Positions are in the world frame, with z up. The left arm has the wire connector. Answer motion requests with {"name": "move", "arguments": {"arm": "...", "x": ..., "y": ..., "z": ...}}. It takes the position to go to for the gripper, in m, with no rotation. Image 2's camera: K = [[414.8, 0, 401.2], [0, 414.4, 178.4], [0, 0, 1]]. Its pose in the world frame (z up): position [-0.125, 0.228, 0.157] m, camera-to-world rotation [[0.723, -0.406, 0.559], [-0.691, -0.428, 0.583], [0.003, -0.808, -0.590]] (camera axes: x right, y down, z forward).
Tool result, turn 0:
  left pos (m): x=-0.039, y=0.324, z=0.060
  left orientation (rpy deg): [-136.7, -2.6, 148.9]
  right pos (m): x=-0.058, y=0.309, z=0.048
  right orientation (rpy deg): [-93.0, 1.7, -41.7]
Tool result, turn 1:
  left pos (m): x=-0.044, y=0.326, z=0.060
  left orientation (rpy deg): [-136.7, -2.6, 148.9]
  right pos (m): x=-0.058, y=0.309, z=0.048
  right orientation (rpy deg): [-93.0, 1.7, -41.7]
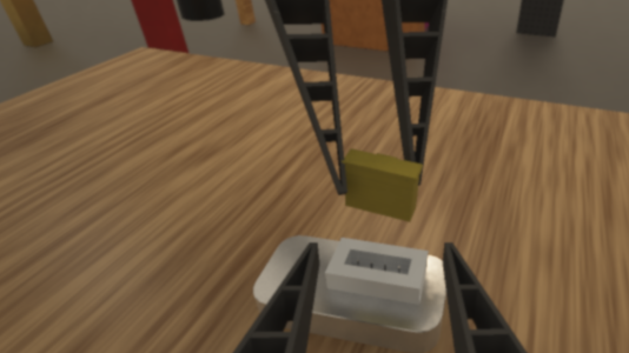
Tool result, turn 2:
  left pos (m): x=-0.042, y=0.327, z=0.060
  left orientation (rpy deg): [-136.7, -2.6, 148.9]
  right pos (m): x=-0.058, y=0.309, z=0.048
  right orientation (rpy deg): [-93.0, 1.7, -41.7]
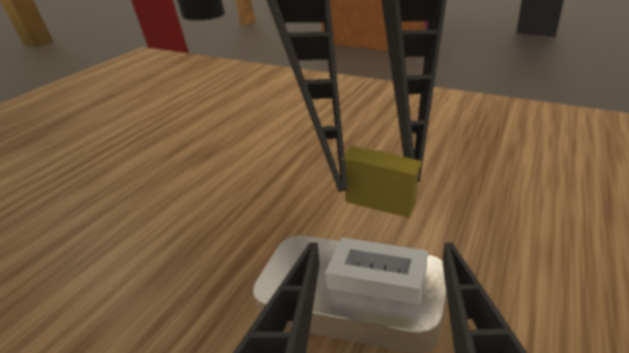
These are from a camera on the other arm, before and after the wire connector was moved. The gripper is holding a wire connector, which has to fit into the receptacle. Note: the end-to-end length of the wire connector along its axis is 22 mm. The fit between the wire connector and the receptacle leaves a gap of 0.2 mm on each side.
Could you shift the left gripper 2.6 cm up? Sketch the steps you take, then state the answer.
Now at x=-0.042, y=0.327, z=0.060
Move by x=0.000, y=0.000, z=0.026
x: -0.042 + 0.000 = -0.042
y: 0.327 + 0.000 = 0.327
z: 0.060 + 0.026 = 0.086
Final answer: {"name": "move", "arguments": {"arm": "left", "x": -0.042, "y": 0.327, "z": 0.086}}
